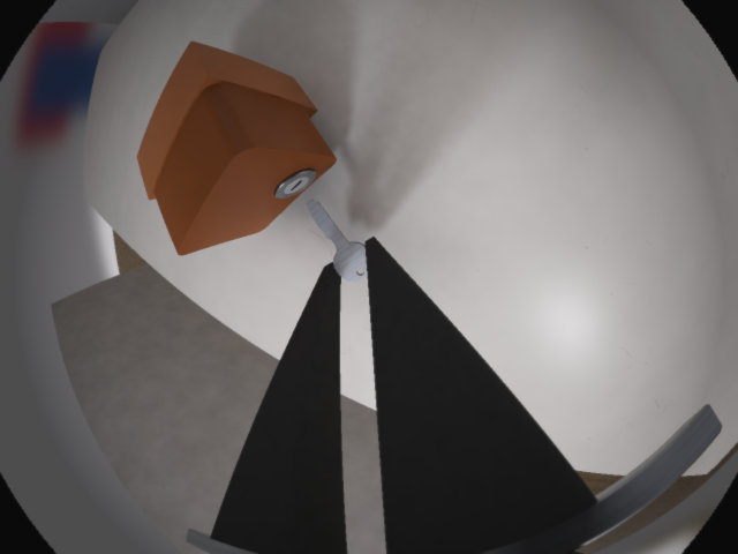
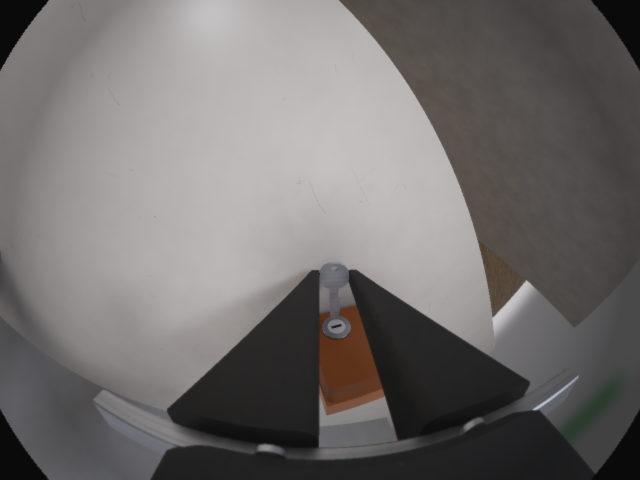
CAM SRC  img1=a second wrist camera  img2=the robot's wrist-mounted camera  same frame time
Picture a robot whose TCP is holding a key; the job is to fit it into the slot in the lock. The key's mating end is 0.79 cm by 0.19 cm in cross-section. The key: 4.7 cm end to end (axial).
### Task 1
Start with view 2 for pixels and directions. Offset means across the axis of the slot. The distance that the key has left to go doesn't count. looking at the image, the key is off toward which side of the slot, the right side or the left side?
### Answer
the left side
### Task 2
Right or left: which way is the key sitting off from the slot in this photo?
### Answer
left
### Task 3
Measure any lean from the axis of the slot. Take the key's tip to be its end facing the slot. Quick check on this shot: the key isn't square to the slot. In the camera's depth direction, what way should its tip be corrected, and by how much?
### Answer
Away from the camera, 11.0°
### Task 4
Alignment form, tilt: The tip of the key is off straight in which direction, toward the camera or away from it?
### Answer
The tip is off straight by 11.0° toward the camera.
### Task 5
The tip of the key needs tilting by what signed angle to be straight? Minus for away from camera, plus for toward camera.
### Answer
-11.0°
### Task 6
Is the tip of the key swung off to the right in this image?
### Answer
Yes.
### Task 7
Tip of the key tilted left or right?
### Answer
Right
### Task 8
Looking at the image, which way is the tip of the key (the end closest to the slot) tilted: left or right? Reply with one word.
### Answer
right
